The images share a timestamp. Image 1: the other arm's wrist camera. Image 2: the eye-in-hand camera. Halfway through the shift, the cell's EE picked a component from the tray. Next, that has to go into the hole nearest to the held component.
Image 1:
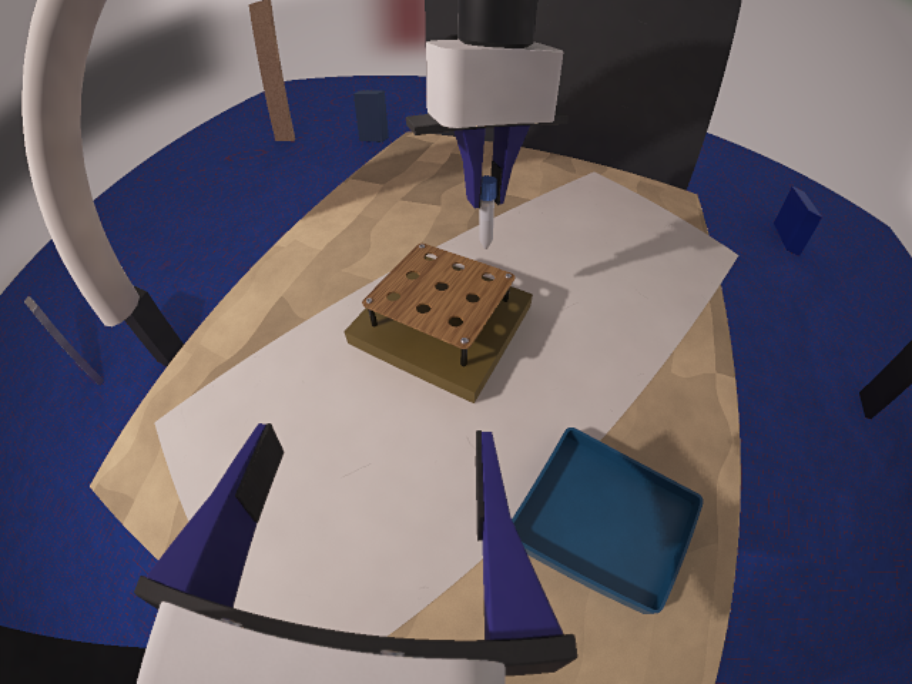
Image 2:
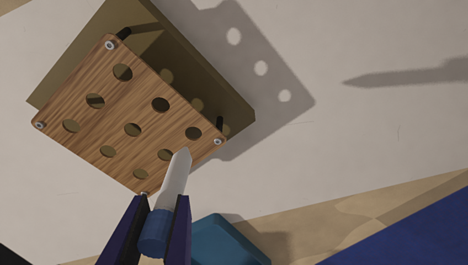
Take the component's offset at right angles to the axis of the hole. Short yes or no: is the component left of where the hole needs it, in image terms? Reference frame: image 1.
Yes
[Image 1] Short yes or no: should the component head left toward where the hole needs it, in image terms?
No
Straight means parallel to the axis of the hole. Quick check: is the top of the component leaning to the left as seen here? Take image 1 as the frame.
Yes.
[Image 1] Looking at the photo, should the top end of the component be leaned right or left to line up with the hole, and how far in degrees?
Right, 2°
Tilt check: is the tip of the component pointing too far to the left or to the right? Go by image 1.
right
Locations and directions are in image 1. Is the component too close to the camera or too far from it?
Too far
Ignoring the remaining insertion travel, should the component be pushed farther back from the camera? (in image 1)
No.
